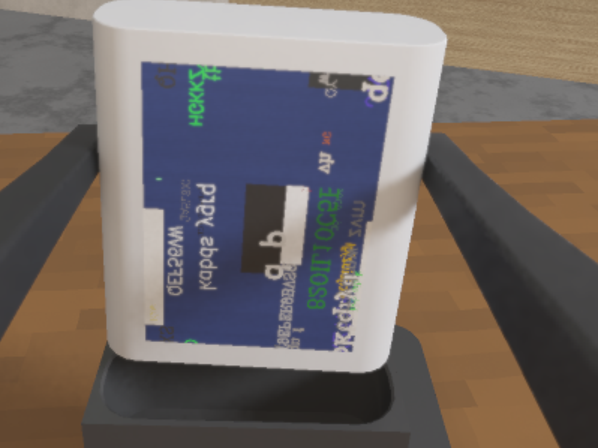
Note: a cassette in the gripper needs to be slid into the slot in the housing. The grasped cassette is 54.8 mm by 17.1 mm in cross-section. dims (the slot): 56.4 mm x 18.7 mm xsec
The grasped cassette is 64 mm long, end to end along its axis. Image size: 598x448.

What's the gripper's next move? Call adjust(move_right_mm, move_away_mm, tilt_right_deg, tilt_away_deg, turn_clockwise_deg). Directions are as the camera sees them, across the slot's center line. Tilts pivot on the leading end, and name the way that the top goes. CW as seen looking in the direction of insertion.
adjust(-0.1, -3.0, -2, -1, 0)

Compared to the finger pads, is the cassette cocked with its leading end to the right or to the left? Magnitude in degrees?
Left, 2°

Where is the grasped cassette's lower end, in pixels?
(249, 332)

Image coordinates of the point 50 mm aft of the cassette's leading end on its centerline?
(264, 101)

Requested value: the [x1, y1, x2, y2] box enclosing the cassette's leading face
[108, 297, 388, 373]

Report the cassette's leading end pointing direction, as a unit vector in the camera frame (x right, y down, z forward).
[-0.06, 0.92, 0.39]

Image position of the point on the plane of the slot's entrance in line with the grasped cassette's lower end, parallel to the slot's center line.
(248, 365)

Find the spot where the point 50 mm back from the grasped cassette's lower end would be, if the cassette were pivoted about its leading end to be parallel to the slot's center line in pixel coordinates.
(253, 102)

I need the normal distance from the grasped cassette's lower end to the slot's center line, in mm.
3.0 mm

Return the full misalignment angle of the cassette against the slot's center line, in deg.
2°
